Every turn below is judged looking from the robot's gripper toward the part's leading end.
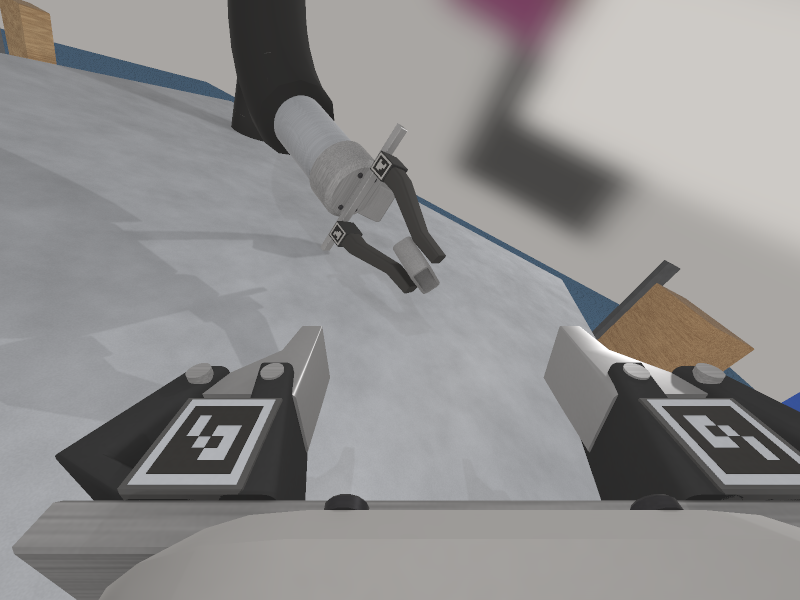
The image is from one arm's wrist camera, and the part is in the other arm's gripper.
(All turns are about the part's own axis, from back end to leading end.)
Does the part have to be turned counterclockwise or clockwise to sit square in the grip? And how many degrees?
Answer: clockwise, 27 degrees

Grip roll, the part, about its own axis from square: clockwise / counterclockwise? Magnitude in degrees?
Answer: counterclockwise, 27 degrees
